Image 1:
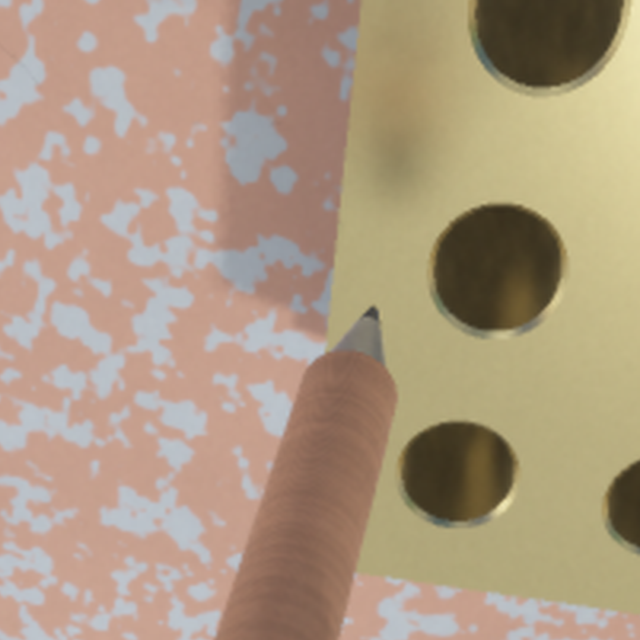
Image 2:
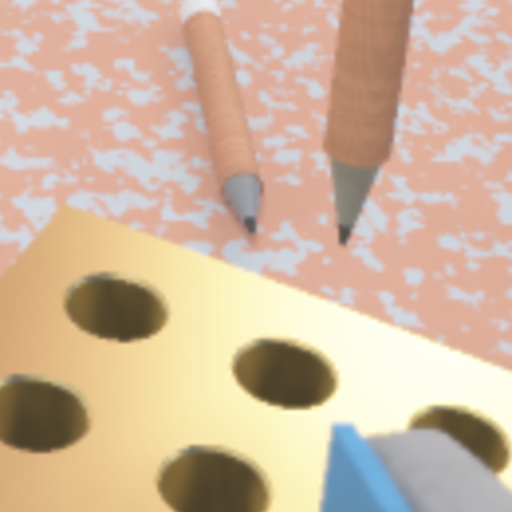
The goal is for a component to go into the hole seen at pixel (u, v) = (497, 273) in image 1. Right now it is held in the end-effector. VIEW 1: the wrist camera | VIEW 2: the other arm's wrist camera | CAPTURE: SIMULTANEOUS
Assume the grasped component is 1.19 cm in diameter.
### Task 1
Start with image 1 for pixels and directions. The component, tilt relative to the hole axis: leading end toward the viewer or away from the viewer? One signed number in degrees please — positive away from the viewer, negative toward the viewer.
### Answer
-5
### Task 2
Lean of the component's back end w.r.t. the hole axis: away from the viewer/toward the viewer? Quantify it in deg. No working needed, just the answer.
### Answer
Away, 5°
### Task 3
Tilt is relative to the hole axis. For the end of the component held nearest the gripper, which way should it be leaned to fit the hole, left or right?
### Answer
right
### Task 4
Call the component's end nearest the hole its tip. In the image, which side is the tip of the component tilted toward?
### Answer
Right
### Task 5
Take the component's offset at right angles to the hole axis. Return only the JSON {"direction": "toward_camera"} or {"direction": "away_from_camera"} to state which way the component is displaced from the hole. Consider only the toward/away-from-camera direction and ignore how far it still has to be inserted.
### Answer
{"direction": "toward_camera"}
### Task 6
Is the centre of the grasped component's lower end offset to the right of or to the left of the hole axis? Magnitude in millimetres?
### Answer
Left, 16.0 mm
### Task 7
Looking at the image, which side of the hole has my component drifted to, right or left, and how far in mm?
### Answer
Left, 16.0 mm
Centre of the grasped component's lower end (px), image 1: (373,309)
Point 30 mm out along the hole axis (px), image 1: (492,378)
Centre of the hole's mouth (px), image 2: (285,372)
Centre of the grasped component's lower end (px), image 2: (343,244)
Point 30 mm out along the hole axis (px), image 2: (317,238)
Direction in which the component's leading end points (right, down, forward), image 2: [-0.01, 0.80, 0.60]
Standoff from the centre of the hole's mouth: 18.9 mm
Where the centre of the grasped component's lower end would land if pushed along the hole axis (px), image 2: (323,325)
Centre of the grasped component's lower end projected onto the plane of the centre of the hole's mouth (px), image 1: (385,248)
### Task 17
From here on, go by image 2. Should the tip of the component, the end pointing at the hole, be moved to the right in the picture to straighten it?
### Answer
No
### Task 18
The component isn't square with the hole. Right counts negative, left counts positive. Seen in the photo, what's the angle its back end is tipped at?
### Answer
4°
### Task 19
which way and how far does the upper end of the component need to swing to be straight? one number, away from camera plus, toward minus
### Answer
-4°
